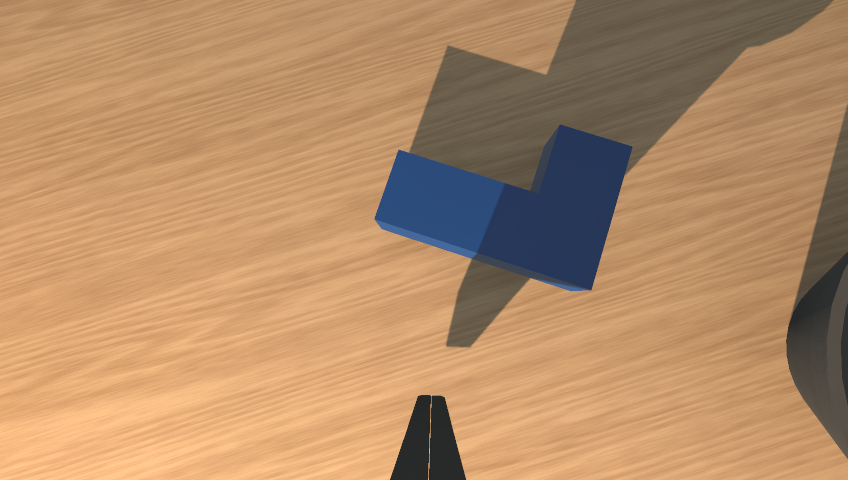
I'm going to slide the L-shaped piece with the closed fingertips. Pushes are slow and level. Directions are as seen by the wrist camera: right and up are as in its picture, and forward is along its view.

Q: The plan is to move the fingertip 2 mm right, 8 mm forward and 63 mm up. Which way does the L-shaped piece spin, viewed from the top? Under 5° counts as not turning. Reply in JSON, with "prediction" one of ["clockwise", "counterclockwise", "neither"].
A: {"prediction": "clockwise"}
